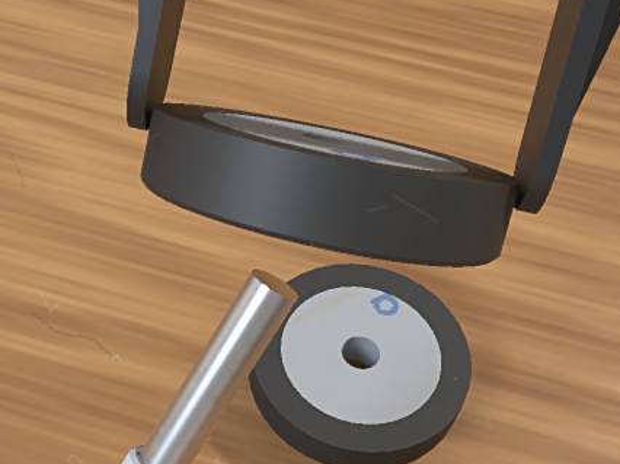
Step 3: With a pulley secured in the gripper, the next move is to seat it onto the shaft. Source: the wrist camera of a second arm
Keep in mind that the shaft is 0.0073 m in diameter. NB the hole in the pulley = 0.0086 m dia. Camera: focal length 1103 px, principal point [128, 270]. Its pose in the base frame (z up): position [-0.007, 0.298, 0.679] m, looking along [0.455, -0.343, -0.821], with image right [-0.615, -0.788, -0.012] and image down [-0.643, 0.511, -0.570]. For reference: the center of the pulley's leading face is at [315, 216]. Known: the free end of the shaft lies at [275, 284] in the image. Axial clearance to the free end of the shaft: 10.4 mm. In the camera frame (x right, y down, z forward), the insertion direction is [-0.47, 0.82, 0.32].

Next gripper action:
Tilt the pulley's back end 18.6° right and 2.2° to the near side, pivoting on its leading end. Shift the pulley 2.7 mm to the near side. Then guide it straight on.
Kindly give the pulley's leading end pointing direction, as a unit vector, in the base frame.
[-0.39, 0.56, -0.73]
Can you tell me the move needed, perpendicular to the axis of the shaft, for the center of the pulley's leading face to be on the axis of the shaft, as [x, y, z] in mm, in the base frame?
[-1.3, 1.7, 1.7]
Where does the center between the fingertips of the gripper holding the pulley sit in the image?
[326, 167]
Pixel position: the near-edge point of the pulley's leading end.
[294, 244]
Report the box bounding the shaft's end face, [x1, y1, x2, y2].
[252, 269, 297, 299]
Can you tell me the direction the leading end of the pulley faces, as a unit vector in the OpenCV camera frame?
[-0.19, 0.95, 0.23]
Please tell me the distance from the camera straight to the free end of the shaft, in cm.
15.2 cm
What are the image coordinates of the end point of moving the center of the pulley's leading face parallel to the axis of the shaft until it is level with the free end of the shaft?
[276, 278]
